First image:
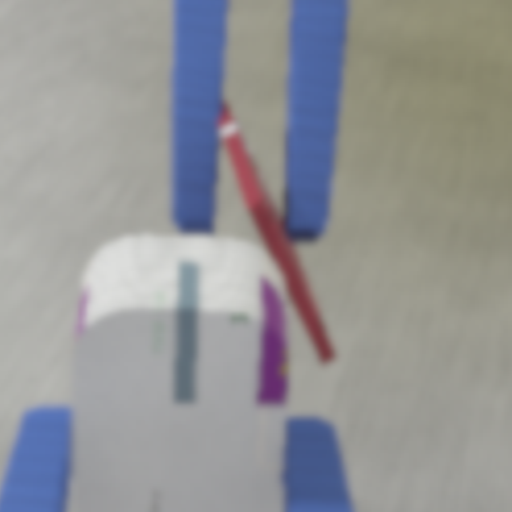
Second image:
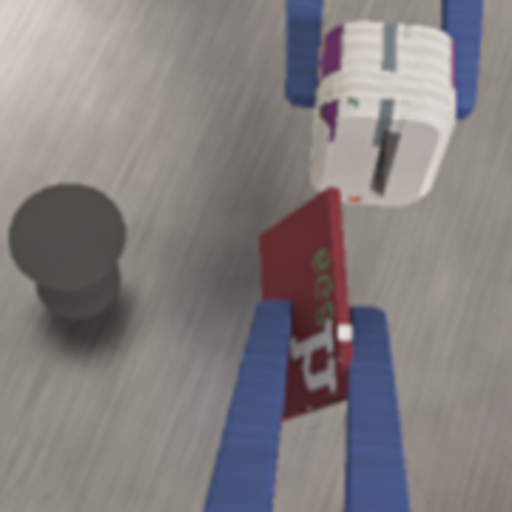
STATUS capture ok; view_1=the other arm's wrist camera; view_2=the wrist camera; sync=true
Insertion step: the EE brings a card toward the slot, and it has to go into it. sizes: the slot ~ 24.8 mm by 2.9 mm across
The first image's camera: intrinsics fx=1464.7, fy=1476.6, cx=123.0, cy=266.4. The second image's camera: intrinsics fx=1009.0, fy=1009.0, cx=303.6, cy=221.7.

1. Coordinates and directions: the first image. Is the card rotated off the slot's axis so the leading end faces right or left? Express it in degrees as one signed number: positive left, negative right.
-7
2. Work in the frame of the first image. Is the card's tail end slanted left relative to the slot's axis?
Yes
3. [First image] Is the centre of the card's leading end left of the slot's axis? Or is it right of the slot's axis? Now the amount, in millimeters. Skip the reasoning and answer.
Right, 14 mm
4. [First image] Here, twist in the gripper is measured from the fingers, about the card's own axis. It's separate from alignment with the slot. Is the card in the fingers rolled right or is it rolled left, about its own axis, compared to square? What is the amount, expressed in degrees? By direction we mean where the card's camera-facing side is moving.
Left, 29°
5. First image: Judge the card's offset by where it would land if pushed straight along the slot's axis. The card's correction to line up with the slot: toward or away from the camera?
Away
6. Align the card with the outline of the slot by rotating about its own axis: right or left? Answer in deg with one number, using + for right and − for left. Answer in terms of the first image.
26
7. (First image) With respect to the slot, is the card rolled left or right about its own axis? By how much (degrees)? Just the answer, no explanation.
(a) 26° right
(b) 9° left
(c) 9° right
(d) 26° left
d
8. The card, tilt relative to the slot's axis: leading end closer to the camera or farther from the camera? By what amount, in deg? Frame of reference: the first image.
Closer, 4°
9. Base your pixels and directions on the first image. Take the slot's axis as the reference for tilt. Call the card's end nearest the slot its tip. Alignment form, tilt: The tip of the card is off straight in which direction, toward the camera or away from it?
The tip is off straight by 4° toward the camera.
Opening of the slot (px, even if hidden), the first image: [171, 369]
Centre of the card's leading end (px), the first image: [293, 286]
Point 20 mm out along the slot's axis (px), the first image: [176, 276]
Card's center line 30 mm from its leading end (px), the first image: [256, 182]
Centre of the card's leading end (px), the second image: [297, 212]
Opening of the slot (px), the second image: [383, 166]
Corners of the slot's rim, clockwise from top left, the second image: [383, 130], [401, 132], [383, 197], [367, 196]
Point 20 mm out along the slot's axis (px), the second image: [379, 276]
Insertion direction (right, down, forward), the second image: [0.07, -0.91, 0.40]
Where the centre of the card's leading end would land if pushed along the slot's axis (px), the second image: [301, 148]
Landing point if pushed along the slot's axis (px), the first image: [297, 341]
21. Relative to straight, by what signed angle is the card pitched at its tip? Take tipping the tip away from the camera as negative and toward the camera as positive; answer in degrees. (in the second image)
+4°
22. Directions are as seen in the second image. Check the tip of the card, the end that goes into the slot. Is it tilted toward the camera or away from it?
Toward the camera
